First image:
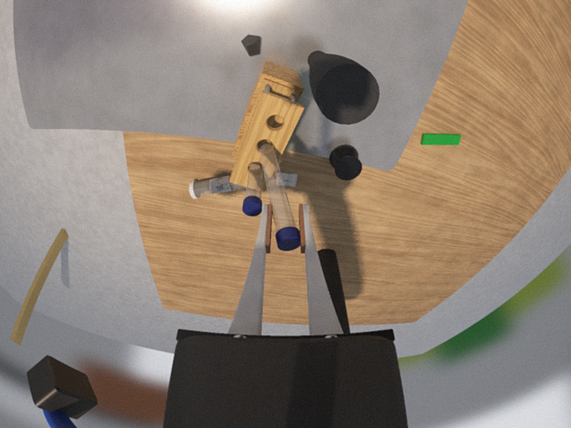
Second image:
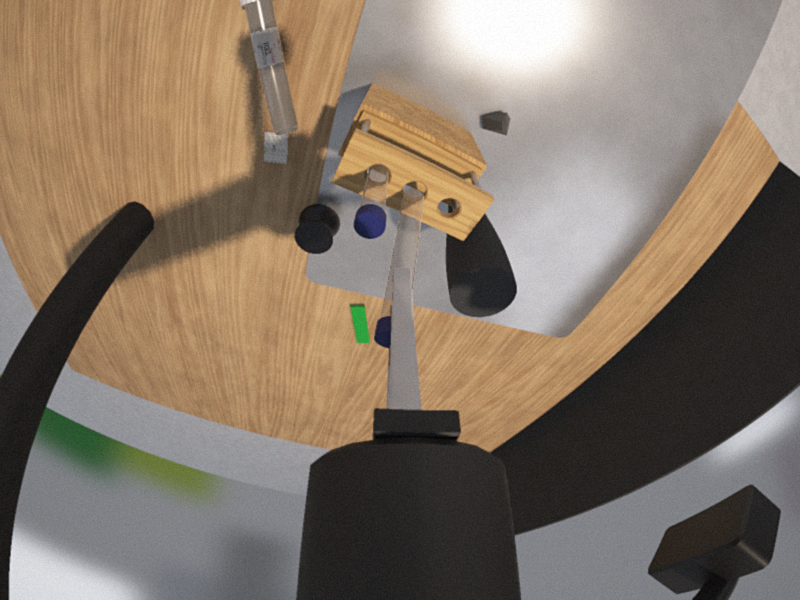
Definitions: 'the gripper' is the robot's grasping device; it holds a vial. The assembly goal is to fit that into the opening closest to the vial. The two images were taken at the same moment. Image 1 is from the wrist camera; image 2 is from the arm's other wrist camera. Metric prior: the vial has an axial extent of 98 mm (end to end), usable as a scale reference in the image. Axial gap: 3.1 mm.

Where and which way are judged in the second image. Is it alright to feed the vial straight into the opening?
Not yet. Swing the vial's tail end 6.1° right and 8.6° towards the camera, pivoting on its tip. Move the vial 0.001 m towards the camera. Then push it straight in.
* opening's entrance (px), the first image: (265, 147)
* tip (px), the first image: (266, 149)
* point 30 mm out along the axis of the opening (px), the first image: (263, 166)
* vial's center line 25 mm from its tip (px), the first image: (270, 167)
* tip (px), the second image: (413, 196)
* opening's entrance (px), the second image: (414, 192)
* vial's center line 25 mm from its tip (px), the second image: (409, 224)
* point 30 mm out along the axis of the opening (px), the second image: (415, 218)
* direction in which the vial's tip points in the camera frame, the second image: [0.12, -0.80, 0.59]
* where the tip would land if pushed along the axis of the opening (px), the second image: (413, 194)
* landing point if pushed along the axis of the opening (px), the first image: (266, 147)
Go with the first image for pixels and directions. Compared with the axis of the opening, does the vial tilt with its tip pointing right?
no
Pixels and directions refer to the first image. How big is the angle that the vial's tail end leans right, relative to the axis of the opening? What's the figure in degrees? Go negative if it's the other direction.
9.7
